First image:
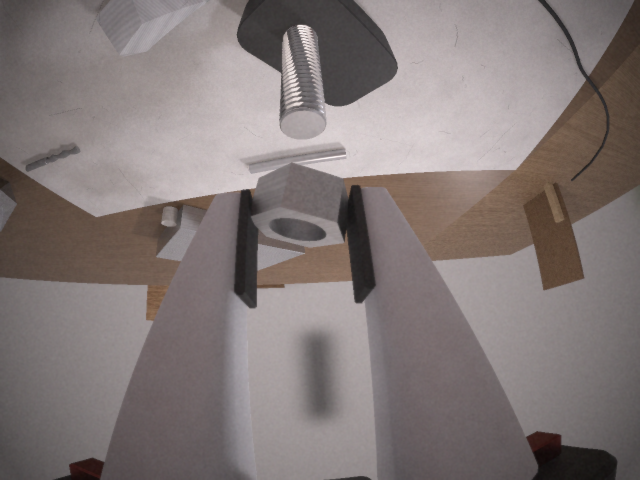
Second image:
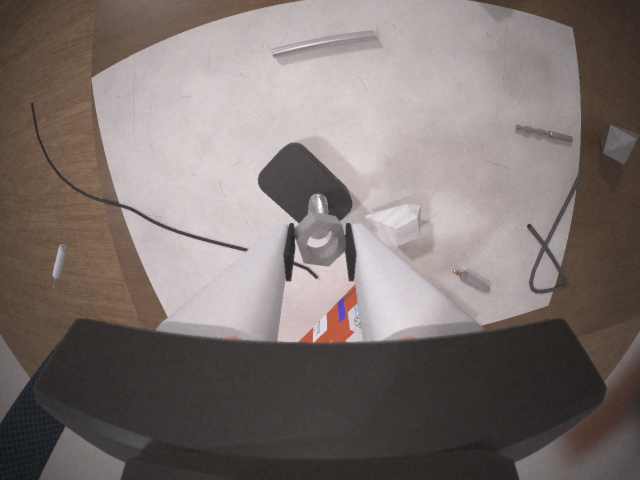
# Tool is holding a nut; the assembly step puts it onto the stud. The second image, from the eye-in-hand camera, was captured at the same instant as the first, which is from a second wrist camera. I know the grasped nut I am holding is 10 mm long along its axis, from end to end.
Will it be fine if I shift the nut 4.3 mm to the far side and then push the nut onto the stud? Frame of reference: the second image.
Not yet. Tilt the nut's rear end 13 degrees left, pivoting on its leading end. Then make that move, and push it straight on.
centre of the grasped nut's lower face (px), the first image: [305, 189]
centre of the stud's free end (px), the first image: [303, 126]
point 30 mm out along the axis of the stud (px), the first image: [308, 242]
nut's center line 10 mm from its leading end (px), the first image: [297, 229]
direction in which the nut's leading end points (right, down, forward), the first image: [0.16, -0.93, 0.33]
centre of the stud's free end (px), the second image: [317, 228]
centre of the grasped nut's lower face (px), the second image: [317, 234]
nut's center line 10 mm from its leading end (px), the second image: [322, 244]
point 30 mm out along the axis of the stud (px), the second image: [317, 258]
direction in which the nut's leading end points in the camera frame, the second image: [-0.22, -0.42, 0.88]
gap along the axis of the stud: 15.9 mm
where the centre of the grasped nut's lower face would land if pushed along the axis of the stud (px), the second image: [317, 220]
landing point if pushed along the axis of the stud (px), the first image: [303, 136]

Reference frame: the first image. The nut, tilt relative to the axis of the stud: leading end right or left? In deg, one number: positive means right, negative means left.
13

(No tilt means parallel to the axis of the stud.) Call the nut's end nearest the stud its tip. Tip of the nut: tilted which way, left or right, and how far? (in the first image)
13° to the right
